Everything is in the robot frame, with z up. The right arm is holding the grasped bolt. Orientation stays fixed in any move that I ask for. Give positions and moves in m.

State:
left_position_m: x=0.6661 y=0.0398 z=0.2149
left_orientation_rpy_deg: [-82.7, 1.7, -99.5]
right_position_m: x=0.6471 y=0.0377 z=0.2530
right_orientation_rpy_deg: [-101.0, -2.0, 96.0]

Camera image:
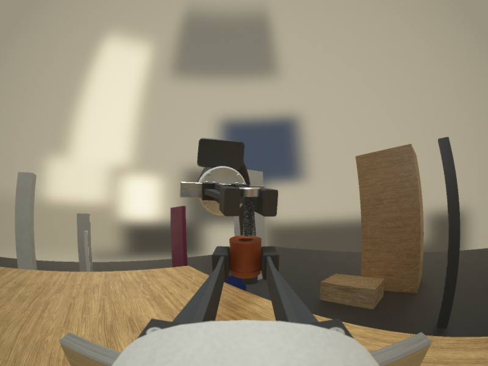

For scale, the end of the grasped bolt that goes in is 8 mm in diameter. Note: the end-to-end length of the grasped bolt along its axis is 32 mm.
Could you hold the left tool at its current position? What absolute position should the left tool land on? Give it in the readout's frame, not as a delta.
x=0.6661 y=0.0398 z=0.2149
